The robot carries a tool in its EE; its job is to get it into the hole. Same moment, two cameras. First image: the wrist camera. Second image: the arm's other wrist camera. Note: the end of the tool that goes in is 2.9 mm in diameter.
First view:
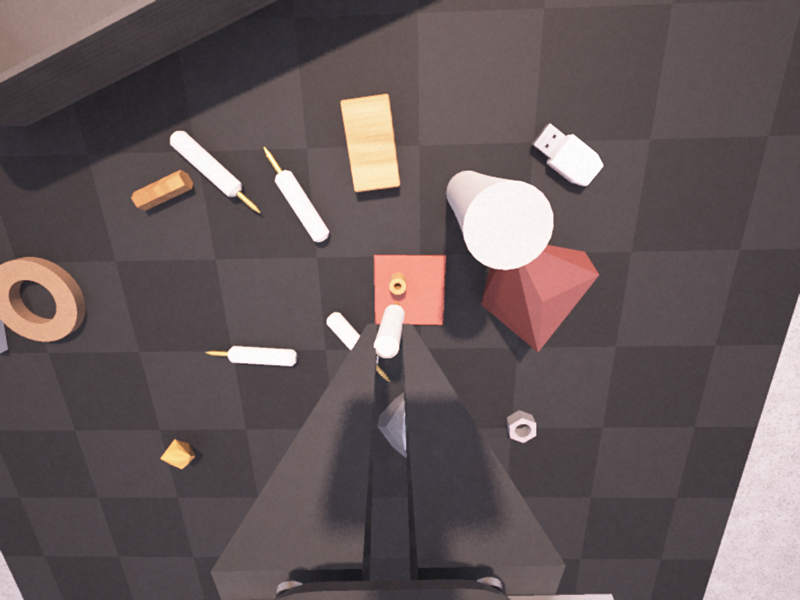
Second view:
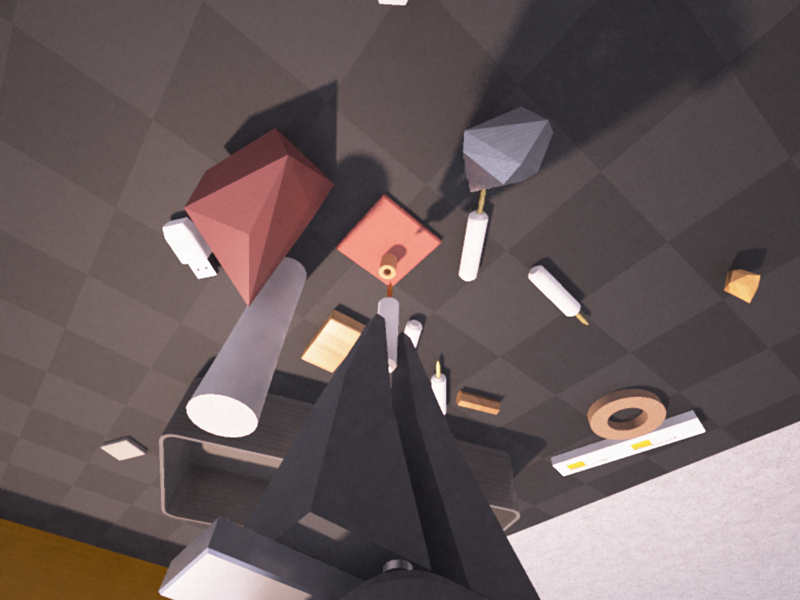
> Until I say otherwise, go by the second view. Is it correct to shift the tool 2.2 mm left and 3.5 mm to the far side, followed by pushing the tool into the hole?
Not yet. Tilt the tool's tail end 3° to the near side, pivoting on its tip. Then make that move, and push it straight in.
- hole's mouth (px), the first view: [397, 286]
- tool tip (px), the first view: [397, 302]
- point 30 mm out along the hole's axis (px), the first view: [395, 307]
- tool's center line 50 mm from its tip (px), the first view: [387, 344]
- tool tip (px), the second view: [390, 281]
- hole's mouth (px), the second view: [387, 272]
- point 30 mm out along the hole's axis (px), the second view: [382, 309]
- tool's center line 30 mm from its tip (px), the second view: [387, 325]
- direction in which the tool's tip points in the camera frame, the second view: [0.03, -0.66, 0.75]
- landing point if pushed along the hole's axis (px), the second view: [392, 267]
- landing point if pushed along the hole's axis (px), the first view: [398, 294]
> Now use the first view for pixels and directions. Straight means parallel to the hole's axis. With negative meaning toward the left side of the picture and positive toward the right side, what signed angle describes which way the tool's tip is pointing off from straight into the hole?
+3°
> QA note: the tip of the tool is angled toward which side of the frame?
Right
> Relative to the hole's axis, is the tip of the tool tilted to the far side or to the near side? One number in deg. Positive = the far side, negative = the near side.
+1
